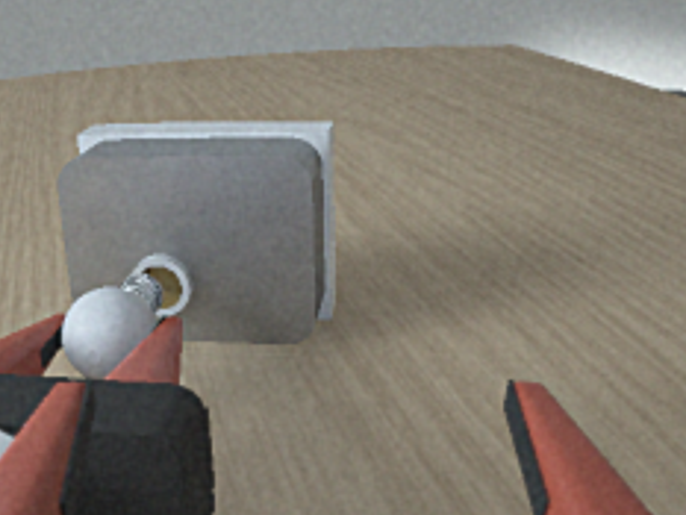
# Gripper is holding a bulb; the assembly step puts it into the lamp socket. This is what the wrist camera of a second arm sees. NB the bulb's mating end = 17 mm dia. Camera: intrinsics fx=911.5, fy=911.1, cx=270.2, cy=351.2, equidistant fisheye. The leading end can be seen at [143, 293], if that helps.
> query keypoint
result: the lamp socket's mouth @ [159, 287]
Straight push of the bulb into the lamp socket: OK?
No. Shift the bulb 2.4 mm right and 2.9 mm toward the bottom of the picture. Then guide it straight in.
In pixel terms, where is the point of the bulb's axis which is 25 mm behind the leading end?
[121, 321]
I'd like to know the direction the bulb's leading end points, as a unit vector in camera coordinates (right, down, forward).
[0.17, -0.44, 0.88]
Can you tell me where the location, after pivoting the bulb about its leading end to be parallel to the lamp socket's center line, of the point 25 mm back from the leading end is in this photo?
[121, 321]
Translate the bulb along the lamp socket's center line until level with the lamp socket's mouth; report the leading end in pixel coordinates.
[153, 280]
